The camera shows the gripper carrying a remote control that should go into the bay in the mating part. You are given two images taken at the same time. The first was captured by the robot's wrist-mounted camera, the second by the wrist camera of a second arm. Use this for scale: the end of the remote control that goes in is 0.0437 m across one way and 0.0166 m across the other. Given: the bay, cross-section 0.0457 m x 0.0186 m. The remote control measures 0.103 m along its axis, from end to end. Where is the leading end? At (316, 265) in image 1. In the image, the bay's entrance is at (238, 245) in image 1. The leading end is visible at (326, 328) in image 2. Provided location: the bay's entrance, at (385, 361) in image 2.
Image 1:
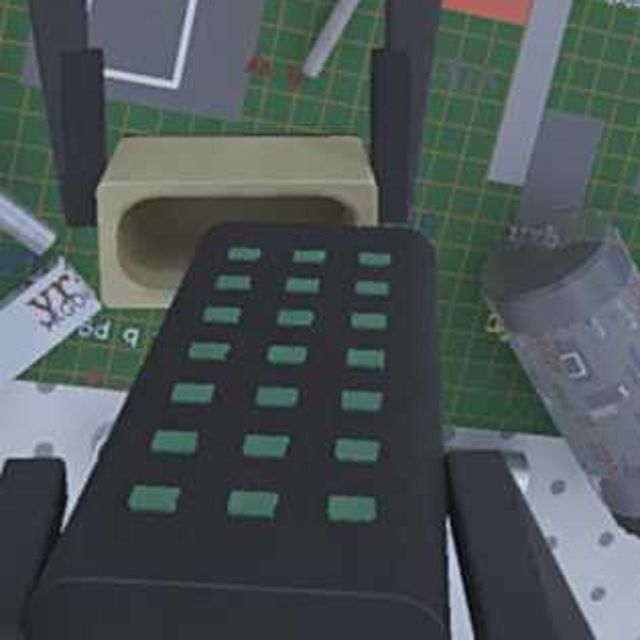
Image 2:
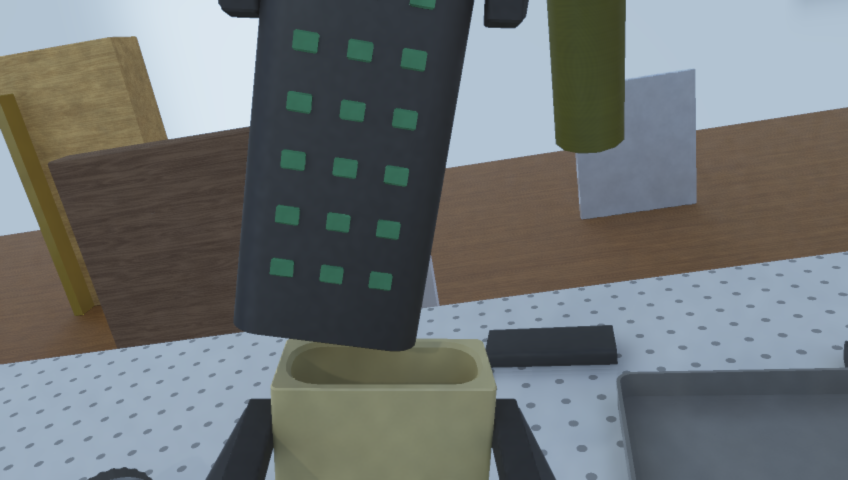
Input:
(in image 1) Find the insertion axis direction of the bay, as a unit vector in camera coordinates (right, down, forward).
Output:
[-0.07, -0.25, 0.97]
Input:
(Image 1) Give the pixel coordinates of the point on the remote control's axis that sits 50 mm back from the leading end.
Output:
(288, 399)
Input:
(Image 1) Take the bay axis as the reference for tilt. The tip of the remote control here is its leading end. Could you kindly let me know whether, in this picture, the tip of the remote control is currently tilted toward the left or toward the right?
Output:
The tip is tilted toward the right.
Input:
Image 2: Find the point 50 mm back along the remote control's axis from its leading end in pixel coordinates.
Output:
(353, 122)
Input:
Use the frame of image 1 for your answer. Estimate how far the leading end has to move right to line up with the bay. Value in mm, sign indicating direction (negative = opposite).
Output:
-14.3
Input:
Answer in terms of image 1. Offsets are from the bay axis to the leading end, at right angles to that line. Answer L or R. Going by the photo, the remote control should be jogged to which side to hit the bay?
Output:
L
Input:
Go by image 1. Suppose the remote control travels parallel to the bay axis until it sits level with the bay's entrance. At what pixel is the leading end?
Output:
(314, 251)
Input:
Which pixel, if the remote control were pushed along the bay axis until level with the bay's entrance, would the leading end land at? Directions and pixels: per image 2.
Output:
(327, 358)
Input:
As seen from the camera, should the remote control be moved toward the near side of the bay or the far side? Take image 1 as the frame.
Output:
near
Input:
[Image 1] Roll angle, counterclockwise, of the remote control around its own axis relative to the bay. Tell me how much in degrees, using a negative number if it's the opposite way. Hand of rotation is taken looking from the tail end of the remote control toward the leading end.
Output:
0
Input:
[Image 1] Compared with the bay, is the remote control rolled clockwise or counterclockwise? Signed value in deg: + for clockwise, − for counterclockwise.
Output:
0
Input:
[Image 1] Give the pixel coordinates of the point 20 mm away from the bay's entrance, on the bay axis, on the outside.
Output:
(236, 282)
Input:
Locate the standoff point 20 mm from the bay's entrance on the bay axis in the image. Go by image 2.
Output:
(386, 286)
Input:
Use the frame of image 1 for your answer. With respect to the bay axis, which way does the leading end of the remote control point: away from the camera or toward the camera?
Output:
toward
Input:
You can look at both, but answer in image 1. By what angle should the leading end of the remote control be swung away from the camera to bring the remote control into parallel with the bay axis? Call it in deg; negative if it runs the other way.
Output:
3
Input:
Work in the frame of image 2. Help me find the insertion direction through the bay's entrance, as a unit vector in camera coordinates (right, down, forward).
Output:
[-0.04, 0.95, 0.31]
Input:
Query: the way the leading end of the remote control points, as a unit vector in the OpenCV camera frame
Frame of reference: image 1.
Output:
[0.06, -0.30, 0.95]
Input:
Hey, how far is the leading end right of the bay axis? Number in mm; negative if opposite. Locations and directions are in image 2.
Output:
-14.3
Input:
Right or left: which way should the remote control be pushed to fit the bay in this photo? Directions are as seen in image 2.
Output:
It should be pushed to the right.
